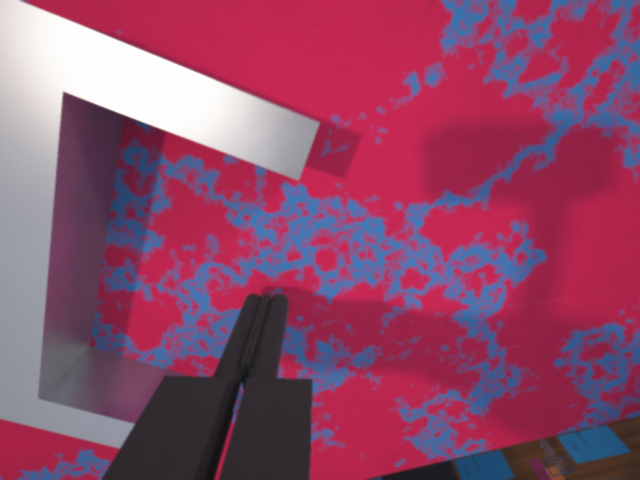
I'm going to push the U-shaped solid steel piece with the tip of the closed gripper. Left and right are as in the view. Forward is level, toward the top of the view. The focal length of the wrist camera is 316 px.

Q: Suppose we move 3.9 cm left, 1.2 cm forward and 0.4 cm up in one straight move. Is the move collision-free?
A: Yes

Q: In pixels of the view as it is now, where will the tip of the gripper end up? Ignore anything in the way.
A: (164, 284)
